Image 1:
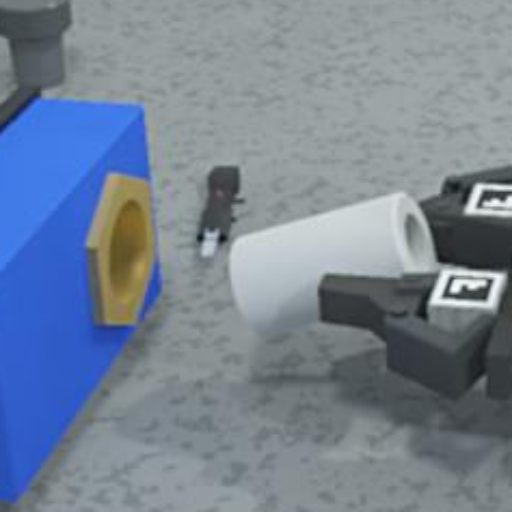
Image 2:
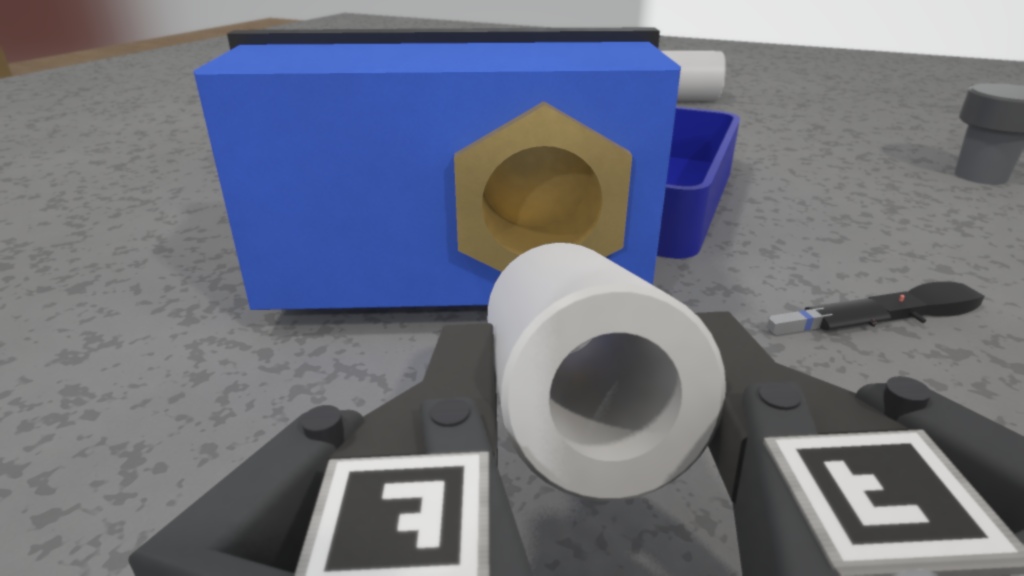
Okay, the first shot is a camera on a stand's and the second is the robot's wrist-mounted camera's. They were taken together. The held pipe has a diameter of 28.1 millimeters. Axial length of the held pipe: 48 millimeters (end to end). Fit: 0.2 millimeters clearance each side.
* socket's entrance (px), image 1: [128, 250]
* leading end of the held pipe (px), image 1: [254, 286]
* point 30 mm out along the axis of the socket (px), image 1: [233, 259]
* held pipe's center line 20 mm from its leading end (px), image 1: [321, 268]
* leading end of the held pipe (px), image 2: [559, 314]
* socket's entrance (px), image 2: [542, 204]
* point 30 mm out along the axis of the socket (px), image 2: [555, 264]
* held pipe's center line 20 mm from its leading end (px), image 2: [576, 340]
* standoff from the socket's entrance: 35.2 mm
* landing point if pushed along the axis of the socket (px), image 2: [543, 236]
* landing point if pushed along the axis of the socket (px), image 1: [131, 276]
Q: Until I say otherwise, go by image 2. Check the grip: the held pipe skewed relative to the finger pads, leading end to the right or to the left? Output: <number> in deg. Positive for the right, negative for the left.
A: -3
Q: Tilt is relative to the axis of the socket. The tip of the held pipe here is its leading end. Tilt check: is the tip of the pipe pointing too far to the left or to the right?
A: left
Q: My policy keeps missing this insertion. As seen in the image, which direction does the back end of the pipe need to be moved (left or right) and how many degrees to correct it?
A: Left, 6 degrees
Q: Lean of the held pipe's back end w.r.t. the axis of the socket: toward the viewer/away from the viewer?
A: toward
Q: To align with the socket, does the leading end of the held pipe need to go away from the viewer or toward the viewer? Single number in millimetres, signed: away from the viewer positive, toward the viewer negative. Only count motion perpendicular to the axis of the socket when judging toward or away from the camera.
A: -8.2
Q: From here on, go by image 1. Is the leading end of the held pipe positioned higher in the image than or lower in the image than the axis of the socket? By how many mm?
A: 6.9 mm lower
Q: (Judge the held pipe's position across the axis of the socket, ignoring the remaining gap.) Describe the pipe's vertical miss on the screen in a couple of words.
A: Too far down
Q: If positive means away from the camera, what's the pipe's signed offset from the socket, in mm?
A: +4.6 mm
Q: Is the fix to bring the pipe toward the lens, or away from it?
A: Toward the lens, 4.6 mm.
